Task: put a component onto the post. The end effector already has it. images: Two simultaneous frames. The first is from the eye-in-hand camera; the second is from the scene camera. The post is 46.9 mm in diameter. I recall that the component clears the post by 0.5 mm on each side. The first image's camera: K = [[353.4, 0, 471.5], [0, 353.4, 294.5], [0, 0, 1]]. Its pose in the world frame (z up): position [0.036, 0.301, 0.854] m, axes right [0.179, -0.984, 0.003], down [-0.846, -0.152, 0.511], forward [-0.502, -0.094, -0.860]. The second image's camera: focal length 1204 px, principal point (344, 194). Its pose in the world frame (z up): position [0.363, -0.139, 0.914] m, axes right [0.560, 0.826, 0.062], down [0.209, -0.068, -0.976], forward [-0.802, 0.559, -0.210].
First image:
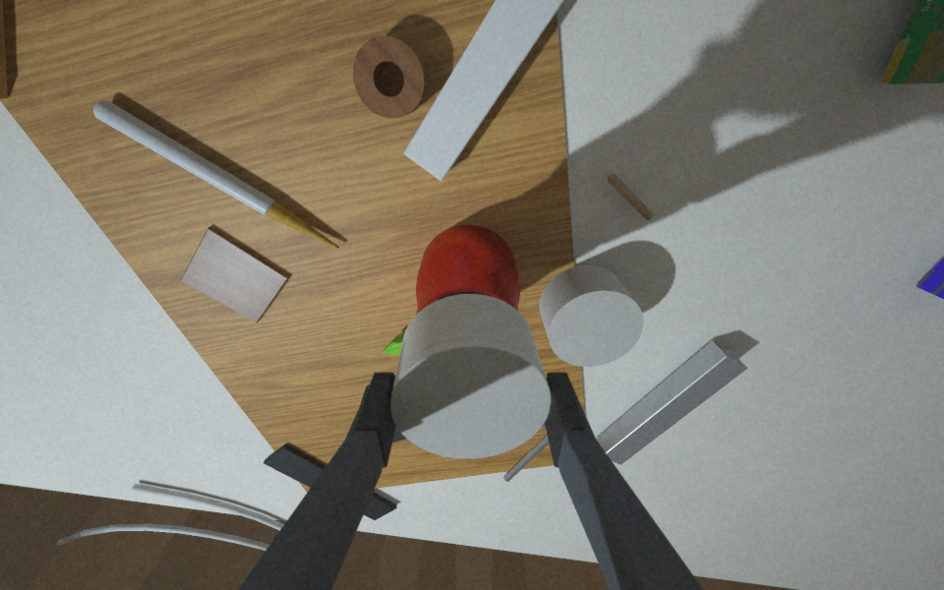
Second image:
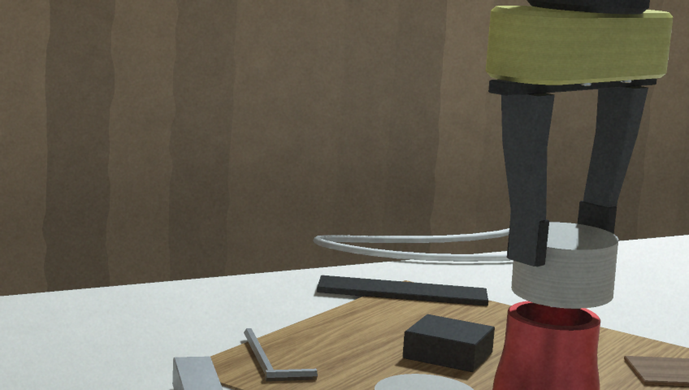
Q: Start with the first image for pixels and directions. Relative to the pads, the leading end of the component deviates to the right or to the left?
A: left

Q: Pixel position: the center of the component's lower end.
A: (468, 349)

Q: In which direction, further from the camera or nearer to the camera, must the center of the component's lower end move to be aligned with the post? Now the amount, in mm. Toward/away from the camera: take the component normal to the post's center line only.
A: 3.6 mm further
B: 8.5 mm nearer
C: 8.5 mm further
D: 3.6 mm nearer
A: A

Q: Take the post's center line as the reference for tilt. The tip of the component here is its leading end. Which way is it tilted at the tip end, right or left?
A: left

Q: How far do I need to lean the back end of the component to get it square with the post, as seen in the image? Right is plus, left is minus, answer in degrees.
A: -2°

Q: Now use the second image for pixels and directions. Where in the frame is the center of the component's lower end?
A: (562, 292)

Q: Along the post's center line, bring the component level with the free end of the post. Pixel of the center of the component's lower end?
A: (559, 315)

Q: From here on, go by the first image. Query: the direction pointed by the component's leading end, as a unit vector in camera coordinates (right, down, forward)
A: [-0.04, -0.51, 0.86]

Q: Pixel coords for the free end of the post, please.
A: (467, 337)

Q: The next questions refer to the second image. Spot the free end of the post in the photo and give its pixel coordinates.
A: (554, 313)

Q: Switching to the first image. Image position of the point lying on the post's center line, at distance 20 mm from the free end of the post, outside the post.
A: (467, 369)

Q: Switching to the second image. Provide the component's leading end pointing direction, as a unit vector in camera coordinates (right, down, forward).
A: [-0.03, 0.97, 0.24]

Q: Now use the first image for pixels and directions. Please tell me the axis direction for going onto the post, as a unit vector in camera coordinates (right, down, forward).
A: [0.00, -0.51, 0.86]

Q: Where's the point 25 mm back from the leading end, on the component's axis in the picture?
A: (470, 398)

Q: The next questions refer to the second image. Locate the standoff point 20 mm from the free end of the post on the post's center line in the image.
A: (558, 275)

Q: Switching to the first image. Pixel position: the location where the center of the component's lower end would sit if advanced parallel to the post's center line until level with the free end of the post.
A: (468, 330)
